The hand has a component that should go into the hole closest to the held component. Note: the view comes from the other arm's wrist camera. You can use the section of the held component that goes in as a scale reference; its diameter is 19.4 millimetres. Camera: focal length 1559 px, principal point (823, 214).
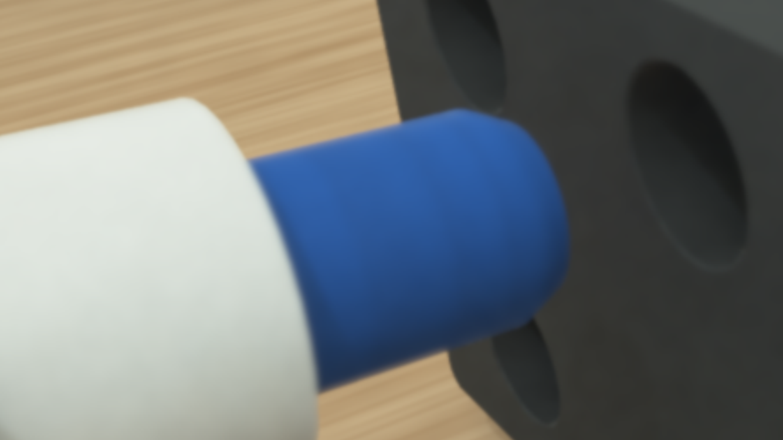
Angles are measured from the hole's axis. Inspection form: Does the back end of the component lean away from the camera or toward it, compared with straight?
The back end leans 4.7° toward the camera.
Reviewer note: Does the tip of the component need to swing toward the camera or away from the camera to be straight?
The tip needs to swing 4.7° toward the camera.
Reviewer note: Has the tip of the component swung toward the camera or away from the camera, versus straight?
The tip has swung 4.7° away from the camera.
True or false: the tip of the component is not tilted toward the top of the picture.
True
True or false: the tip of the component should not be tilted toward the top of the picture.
False
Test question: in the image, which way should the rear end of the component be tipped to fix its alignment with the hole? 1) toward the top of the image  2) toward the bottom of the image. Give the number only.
2
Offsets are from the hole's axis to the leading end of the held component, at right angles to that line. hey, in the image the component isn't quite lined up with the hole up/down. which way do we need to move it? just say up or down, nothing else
down
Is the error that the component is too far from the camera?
Yes
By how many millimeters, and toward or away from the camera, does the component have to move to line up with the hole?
2 mm toward the camera.
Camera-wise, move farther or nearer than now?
Nearer
